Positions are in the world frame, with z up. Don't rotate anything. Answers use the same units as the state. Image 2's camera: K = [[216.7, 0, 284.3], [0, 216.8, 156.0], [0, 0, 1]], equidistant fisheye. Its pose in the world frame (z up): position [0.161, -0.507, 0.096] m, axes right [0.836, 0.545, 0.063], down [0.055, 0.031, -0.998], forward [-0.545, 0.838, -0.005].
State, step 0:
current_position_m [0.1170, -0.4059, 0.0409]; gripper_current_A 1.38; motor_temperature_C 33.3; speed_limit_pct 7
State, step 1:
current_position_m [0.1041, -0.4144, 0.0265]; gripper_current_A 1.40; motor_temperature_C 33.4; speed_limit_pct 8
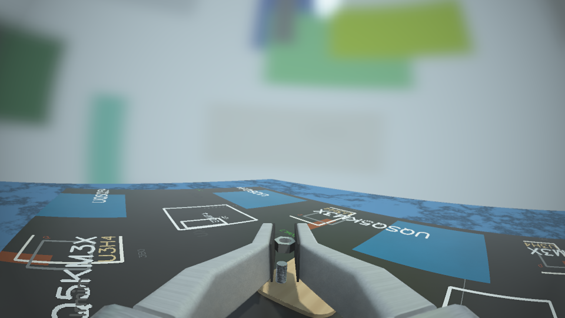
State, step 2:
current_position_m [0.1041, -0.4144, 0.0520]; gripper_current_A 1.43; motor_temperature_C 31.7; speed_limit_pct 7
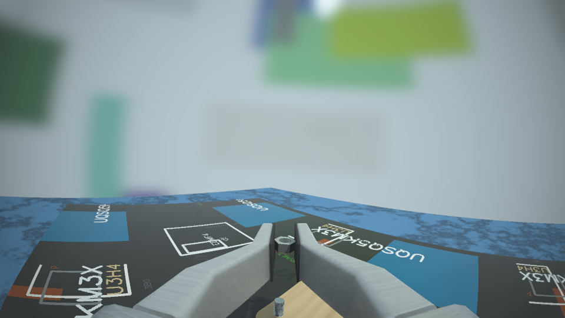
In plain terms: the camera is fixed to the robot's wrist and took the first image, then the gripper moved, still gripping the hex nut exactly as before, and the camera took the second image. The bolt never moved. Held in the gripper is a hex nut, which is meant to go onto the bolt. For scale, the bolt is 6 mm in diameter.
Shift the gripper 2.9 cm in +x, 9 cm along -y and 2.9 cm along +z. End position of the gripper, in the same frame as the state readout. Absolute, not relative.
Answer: [0.1331, -0.5044, 0.0810]
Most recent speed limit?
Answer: 7%
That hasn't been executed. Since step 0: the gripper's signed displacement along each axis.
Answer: [-0.0129, -0.0085, 0.0111]
